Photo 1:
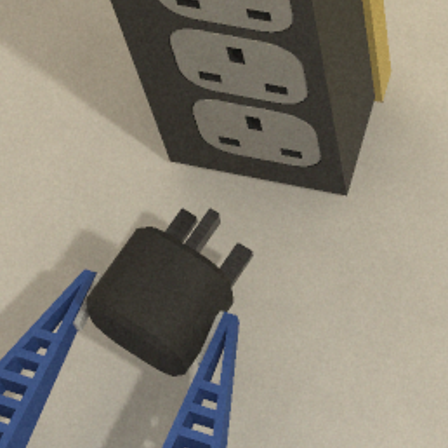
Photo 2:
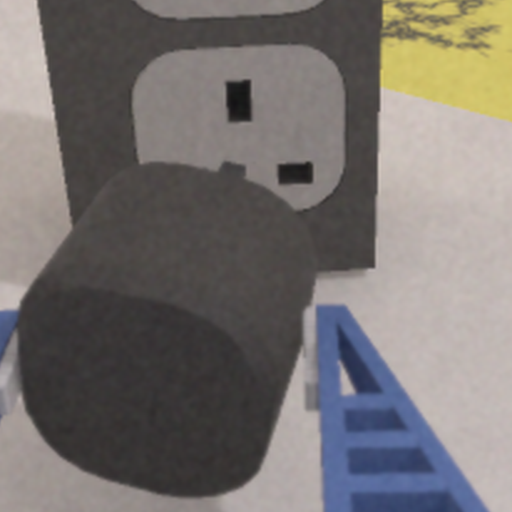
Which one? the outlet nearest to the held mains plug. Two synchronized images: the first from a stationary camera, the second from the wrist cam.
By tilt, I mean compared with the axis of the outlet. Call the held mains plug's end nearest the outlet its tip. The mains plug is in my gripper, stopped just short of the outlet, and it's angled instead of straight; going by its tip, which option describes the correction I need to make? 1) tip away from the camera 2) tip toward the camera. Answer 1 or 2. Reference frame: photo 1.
1
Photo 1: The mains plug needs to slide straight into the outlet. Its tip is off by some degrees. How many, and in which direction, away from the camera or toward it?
8 degrees, toward the camera.
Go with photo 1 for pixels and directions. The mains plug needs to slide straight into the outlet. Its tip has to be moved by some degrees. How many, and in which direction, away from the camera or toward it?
8 degrees, away from the camera.
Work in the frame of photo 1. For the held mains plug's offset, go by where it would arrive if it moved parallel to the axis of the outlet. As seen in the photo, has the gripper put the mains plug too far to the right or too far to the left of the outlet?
It has put it too far to the left.
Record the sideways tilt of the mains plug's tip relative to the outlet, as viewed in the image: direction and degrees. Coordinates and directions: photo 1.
Right, 17°
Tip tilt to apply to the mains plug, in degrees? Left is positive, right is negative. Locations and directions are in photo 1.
+17°
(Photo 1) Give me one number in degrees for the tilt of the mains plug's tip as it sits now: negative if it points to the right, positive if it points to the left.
-17°
